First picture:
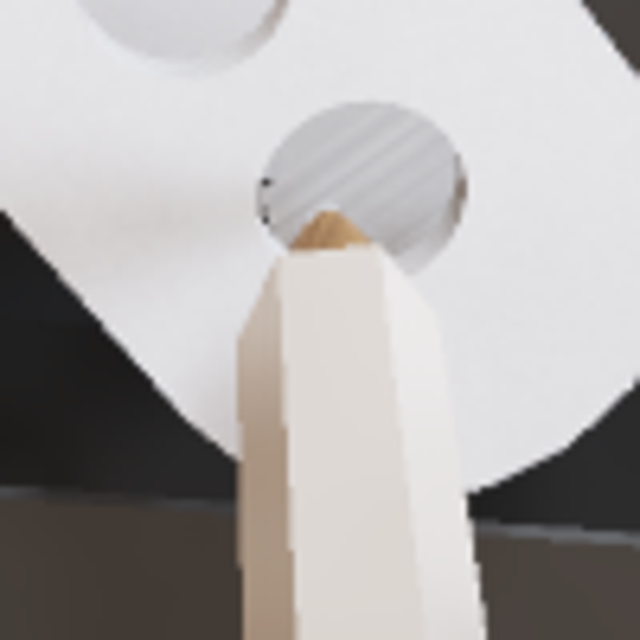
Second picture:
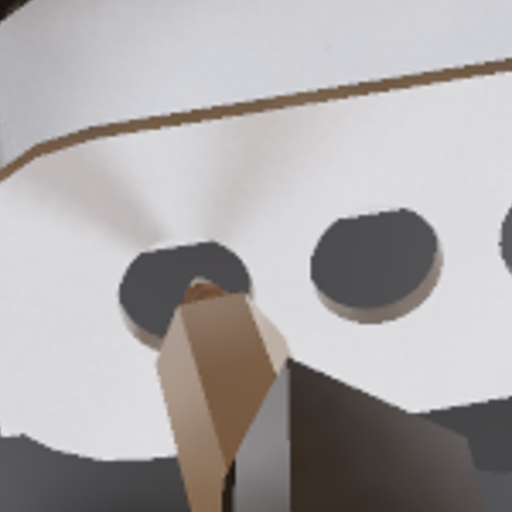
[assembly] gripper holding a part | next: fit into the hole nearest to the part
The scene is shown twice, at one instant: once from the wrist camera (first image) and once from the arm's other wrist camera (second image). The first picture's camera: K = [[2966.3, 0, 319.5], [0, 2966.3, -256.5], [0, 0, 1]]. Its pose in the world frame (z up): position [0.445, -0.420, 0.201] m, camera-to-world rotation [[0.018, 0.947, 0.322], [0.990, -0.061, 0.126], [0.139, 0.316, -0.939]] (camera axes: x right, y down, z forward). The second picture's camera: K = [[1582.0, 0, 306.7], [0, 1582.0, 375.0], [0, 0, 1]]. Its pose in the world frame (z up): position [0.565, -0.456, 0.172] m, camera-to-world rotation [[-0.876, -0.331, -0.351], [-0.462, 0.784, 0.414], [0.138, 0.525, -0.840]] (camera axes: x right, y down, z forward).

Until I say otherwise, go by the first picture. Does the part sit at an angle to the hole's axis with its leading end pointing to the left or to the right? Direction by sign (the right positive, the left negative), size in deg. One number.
5
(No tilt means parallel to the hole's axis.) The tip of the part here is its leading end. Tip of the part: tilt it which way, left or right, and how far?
5° to the left
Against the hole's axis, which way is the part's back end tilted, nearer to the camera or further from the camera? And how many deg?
2° nearer
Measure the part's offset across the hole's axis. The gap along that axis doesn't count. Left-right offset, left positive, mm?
2.2 mm
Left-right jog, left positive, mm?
-2.2 mm
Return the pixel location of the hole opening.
(362,197)
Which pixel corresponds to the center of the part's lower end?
(326,209)
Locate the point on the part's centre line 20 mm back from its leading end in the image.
(342,386)
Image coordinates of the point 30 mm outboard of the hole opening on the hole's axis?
(455,476)
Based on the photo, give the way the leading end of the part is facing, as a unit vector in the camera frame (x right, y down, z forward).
[-0.04, -0.31, 0.95]
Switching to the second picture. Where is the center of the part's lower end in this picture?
(197,283)
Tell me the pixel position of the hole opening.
(186,297)
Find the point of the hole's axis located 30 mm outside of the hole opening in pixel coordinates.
(215,490)
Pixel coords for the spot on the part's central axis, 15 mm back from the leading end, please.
(222,356)
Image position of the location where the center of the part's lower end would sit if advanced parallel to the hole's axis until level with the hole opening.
(196,277)
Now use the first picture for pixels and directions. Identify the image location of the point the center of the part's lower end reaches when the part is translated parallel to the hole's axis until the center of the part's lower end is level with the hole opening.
(324,200)
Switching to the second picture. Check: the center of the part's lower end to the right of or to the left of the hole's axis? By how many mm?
1.2 mm right
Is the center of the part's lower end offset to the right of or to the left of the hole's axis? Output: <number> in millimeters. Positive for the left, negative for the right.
-1.2
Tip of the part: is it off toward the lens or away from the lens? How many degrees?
Away from the lens, 5°
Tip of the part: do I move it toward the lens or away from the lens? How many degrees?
Toward the lens, 5°
